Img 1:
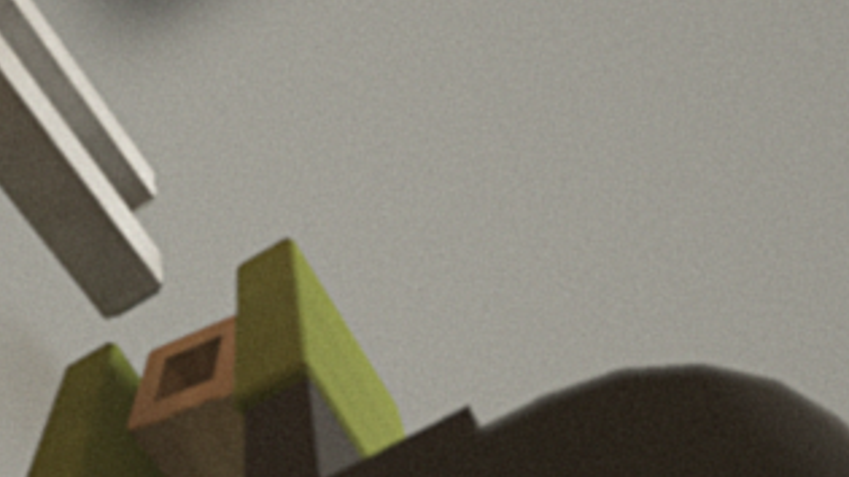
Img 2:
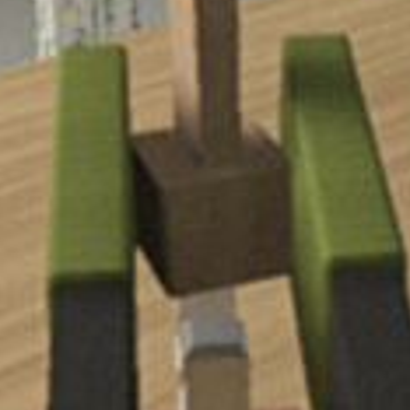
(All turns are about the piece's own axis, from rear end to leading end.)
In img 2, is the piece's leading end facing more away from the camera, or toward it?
Away

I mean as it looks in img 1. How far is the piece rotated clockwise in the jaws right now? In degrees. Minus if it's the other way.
+14

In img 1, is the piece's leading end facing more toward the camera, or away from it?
Toward

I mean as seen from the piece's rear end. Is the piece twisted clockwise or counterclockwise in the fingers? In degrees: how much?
Counterclockwise, 14 degrees
